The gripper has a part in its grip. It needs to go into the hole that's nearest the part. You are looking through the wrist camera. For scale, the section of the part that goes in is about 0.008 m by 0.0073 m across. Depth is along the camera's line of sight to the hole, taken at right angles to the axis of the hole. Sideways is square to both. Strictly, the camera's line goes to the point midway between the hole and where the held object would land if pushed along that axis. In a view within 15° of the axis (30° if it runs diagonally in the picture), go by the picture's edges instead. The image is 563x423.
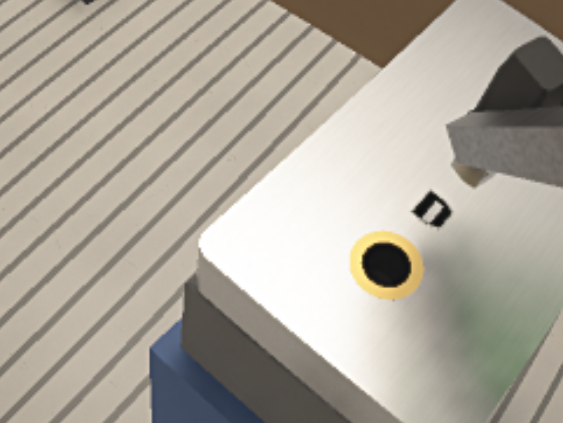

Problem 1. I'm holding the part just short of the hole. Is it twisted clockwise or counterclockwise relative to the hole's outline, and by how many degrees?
Clockwise, 16.6 degrees.
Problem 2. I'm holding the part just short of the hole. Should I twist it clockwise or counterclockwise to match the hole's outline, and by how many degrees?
Counterclockwise, 16.6 degrees.
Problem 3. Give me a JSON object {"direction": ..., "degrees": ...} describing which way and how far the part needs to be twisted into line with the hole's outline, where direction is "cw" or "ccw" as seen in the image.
{"direction": "ccw", "degrees": 16.6}
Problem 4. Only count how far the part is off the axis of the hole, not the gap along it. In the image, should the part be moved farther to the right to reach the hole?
No
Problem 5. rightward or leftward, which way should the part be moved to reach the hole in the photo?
leftward
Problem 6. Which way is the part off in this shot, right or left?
It's off to the right.
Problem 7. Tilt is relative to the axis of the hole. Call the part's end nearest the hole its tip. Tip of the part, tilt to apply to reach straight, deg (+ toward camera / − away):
4.6°
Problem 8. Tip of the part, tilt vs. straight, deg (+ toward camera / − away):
-4.6°
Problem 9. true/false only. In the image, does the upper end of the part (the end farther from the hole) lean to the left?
false
